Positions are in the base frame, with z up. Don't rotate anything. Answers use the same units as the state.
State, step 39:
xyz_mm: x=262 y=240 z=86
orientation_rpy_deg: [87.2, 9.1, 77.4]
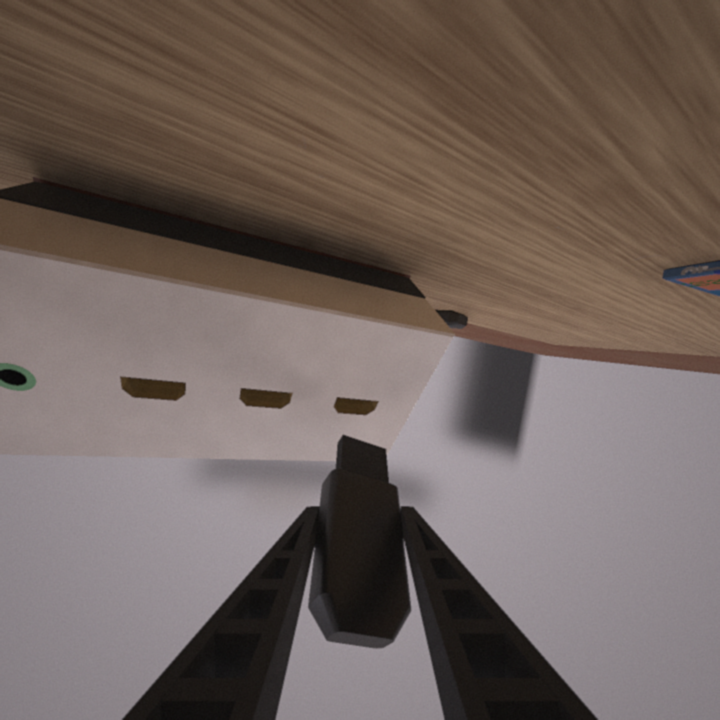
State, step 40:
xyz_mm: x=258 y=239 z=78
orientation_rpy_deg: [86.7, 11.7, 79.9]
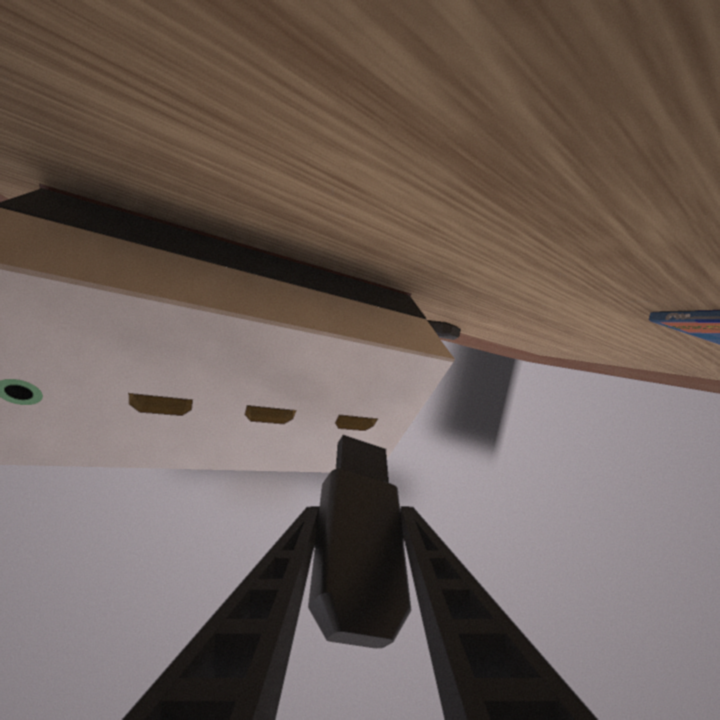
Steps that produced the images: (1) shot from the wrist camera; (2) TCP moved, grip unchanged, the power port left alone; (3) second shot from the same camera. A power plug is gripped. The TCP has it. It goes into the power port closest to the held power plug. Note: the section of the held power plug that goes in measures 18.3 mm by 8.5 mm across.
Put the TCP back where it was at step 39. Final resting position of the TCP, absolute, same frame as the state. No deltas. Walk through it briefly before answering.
Now at x=258 y=239 z=78
Move by x=4 y=1 z=8
x: 258 + 4 = 262
y: 239 + 1 = 240
z: 78 + 8 = 86
Answer: x=262 y=240 z=86
